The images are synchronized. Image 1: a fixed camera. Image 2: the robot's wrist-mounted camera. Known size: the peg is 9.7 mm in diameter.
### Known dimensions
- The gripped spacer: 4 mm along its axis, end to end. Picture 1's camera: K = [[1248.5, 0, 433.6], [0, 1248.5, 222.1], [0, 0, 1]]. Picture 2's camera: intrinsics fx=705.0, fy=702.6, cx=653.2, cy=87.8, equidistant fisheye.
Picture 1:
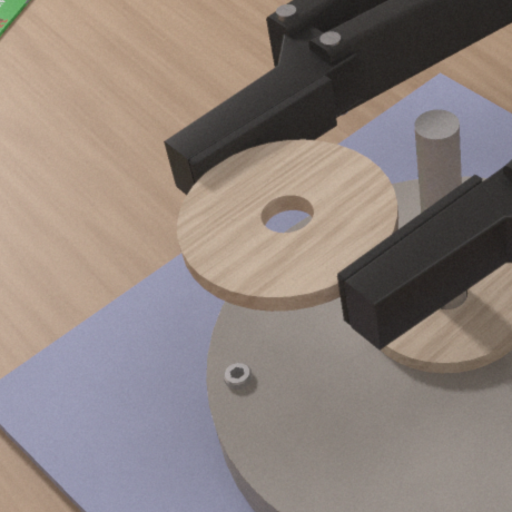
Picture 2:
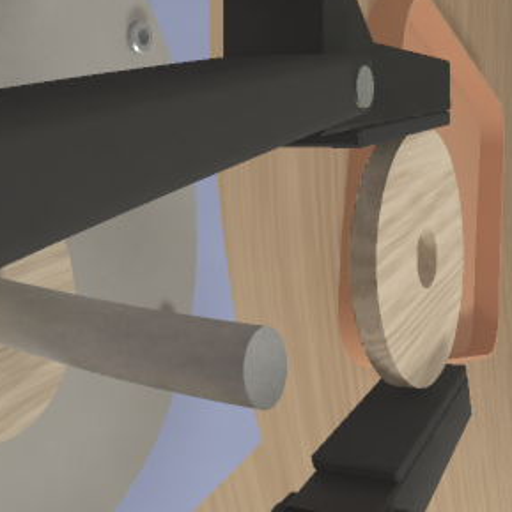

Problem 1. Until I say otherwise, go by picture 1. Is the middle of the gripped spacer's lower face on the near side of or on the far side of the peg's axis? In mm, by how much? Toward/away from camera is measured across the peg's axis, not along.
27.8 mm to the near side
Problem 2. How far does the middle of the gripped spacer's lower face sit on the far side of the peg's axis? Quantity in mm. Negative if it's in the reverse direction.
-27.8
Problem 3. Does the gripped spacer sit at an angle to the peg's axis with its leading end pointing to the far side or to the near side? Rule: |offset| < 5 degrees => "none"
none
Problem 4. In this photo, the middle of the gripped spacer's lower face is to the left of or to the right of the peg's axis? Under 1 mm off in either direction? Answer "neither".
left
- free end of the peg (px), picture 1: x=436, y=124
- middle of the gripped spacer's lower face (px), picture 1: x=290, y=228
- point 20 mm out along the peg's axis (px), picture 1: x=432, y=49
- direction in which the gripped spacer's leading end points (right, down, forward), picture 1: [0.05, 0.70, 0.71]
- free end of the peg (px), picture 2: x=266, y=368
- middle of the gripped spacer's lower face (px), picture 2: x=403, y=256
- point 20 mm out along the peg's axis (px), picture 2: x=431, y=387
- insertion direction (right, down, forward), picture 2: [-1.00, 0.01, 0.01]
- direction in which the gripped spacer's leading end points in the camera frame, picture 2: [-1.00, 0.01, 0.01]
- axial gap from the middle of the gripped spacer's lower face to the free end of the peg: 1.5 mm
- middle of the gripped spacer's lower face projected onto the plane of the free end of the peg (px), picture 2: x=394, y=255
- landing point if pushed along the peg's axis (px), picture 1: x=291, y=234
